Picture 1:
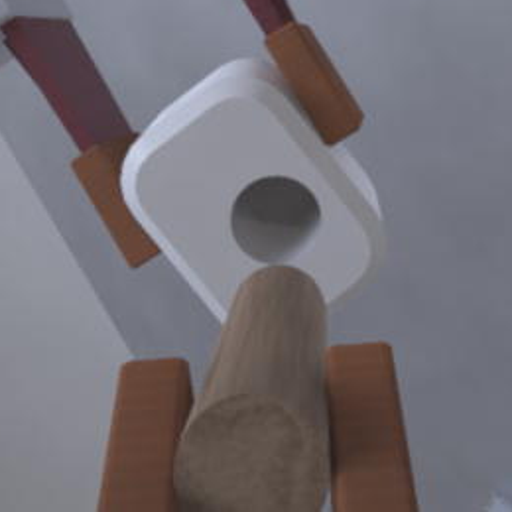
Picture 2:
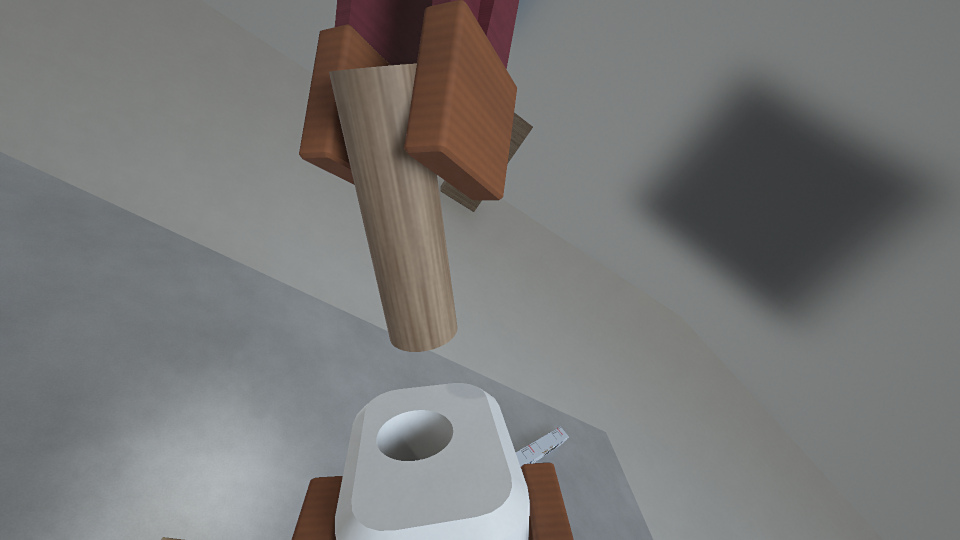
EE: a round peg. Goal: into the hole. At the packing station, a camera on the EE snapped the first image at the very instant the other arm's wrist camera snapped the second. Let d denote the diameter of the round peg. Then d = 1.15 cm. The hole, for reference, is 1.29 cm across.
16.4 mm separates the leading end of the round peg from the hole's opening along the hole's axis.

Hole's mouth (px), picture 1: (276, 220)
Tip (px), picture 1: (278, 312)
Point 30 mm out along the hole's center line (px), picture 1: (263, 318)
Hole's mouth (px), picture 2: (415, 433)
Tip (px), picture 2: (423, 331)
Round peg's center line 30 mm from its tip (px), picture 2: (390, 148)
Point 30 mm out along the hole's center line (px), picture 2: (400, 264)
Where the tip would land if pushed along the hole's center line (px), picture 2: (429, 413)
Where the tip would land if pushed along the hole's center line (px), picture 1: (283, 259)

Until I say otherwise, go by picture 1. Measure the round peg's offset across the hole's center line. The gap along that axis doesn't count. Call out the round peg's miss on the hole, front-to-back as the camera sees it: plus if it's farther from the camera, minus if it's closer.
+5.6 mm

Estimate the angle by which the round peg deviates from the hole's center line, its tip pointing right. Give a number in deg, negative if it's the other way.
1

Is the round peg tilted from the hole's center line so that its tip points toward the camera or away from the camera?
Away

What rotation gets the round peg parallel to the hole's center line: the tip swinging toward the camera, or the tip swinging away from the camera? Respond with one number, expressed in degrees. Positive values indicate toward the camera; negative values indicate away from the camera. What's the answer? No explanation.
9

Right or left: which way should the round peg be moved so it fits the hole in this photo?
left

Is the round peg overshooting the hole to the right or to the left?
right

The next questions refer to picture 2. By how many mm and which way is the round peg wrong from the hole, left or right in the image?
2.8 mm right

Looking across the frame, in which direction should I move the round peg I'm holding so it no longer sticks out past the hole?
To the left.
